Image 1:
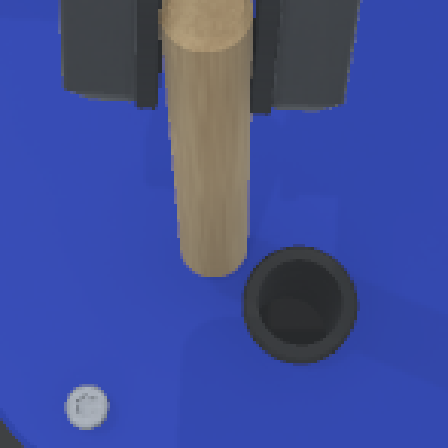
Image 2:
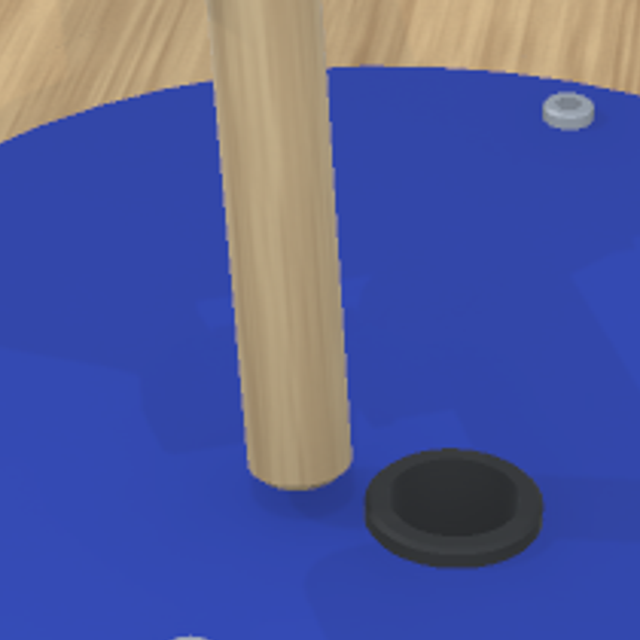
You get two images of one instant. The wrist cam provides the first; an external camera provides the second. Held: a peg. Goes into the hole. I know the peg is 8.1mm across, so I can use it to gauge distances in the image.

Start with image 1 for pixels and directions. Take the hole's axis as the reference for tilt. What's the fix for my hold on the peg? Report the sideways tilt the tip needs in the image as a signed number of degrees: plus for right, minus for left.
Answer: -2.1°

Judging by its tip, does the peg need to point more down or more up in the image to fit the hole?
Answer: up

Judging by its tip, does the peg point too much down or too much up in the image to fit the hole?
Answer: down

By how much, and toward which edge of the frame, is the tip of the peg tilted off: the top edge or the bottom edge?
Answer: 6.4° toward the bottom edge

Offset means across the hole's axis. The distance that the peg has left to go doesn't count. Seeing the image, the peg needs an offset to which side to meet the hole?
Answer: The right

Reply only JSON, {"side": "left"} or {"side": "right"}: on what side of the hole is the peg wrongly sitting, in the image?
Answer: {"side": "left"}

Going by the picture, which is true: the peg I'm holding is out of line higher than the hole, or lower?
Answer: higher

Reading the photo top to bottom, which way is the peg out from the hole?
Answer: Toward the top
